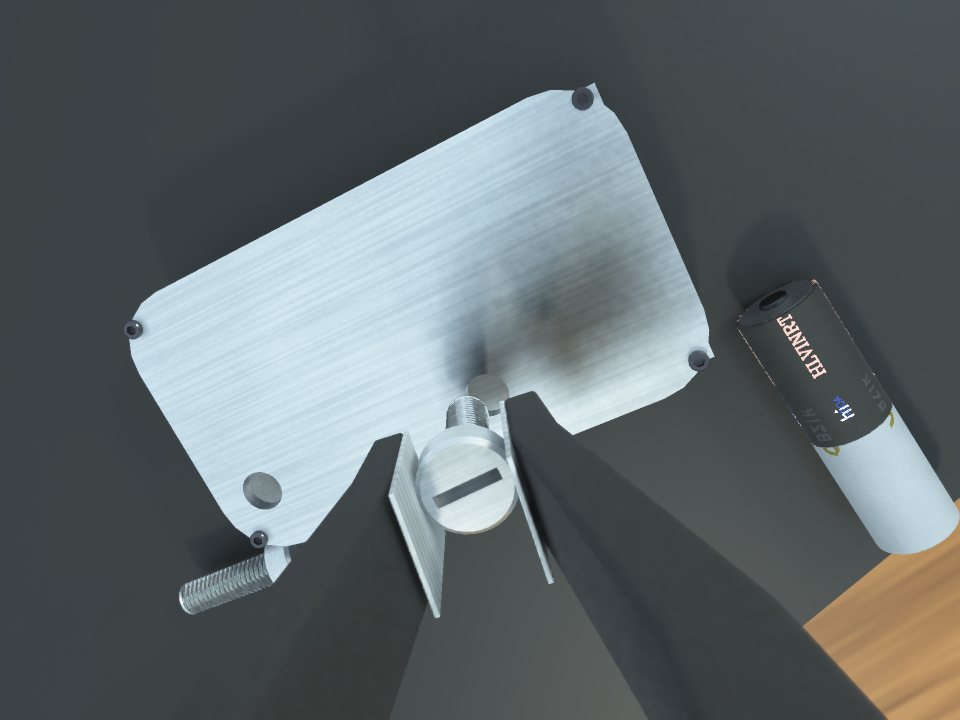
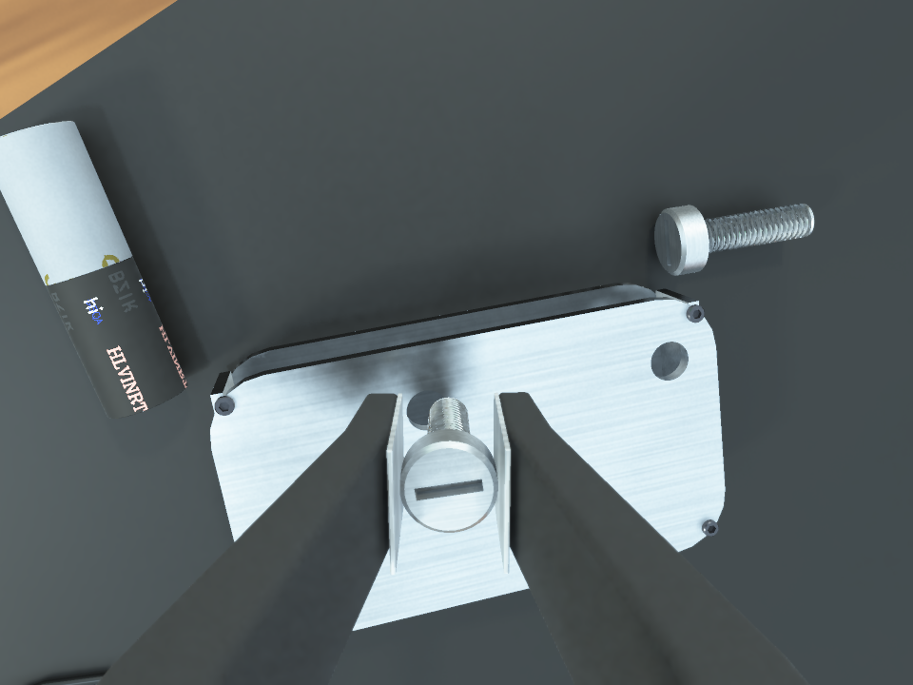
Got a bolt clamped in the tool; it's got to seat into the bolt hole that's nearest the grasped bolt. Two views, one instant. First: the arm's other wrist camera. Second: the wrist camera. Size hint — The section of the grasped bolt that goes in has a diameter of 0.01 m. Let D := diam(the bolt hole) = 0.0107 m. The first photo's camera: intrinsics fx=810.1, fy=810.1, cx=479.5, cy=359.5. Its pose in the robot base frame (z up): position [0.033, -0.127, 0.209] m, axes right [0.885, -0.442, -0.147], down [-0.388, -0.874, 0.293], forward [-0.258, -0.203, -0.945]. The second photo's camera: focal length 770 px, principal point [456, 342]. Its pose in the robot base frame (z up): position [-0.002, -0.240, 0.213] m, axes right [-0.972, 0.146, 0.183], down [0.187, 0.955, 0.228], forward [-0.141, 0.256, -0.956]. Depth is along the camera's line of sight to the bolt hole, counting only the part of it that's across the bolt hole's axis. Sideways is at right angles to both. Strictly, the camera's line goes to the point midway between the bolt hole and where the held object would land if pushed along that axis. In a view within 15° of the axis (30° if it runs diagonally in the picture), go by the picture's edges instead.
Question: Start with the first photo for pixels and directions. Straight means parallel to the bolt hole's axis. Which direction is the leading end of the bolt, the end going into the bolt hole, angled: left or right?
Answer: left
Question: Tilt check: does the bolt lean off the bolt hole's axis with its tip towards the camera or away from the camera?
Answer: away
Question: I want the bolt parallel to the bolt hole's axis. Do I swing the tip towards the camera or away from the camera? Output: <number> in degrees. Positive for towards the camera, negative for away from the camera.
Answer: 6.6
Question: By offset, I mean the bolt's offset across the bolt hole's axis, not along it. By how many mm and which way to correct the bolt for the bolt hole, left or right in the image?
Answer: 2.3 mm right
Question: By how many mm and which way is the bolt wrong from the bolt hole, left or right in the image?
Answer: 2.3 mm left
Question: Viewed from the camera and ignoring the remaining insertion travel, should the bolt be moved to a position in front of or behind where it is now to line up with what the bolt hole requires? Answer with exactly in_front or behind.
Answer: in_front
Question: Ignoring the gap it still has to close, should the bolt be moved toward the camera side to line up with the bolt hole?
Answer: Yes
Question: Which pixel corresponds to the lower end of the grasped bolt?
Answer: [467, 415]
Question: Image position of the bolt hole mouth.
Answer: [487, 395]
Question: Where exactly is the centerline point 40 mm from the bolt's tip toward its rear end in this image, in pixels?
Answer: [467, 482]
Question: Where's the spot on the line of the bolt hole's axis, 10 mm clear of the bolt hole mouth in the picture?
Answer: [481, 410]
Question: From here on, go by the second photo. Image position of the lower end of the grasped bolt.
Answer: [448, 415]
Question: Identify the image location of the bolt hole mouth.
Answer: [427, 410]
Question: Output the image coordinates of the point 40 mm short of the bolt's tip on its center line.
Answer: [448, 484]
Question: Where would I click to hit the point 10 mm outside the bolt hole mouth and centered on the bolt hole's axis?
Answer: [433, 423]
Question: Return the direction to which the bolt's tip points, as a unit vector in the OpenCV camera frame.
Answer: [-0.01, -0.24, 0.97]
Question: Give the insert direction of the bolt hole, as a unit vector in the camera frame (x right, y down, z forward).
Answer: [-0.18, -0.23, 0.96]
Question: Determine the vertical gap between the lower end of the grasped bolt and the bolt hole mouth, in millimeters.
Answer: 8.1 mm
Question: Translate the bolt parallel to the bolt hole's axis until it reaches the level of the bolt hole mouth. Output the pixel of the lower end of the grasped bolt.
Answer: [442, 405]
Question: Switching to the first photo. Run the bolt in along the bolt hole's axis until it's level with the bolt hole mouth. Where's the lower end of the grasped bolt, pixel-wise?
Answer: [473, 403]
